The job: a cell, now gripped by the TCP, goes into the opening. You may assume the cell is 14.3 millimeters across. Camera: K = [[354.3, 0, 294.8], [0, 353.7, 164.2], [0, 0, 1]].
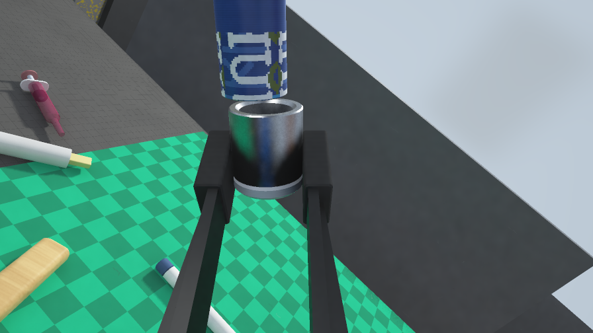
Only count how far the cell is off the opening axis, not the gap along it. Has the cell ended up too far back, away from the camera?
No
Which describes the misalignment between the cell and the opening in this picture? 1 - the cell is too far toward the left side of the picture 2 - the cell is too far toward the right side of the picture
1
